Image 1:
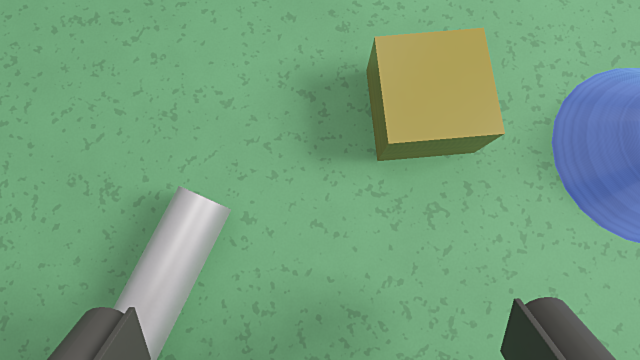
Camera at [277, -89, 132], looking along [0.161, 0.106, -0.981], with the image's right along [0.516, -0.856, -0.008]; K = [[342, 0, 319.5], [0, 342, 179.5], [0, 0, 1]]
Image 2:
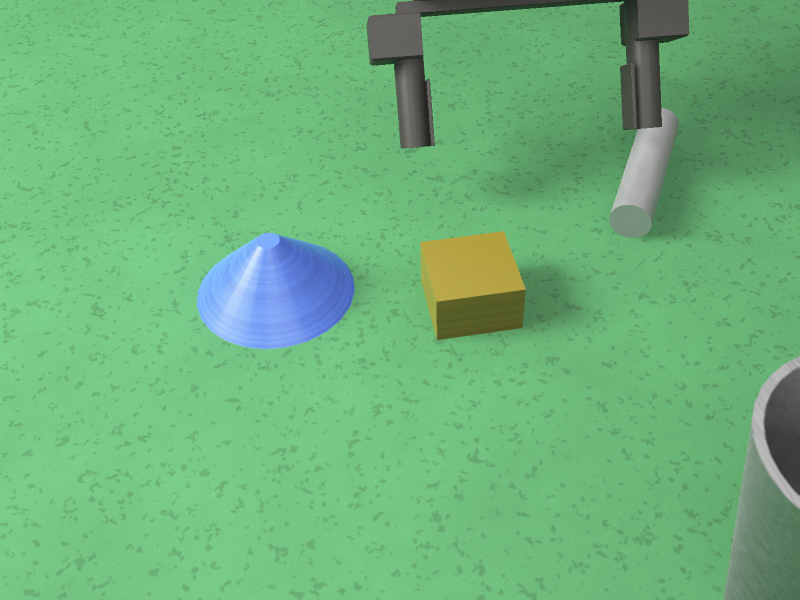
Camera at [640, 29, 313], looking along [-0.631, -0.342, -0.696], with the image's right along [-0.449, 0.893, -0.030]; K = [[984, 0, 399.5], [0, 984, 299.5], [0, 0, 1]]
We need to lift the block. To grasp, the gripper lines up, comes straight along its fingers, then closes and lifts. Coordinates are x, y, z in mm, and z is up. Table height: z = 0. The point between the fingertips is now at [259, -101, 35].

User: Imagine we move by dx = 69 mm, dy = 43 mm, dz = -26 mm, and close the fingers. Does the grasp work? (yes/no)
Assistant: no

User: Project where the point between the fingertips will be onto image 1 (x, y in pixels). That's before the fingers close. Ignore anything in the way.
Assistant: [319, 88]

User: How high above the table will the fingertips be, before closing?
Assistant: 9 mm

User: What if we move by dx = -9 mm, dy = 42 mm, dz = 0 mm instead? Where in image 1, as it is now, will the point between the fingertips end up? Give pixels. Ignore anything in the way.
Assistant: [176, 275]

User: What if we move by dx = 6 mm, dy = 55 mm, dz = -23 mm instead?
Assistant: [198, 212]
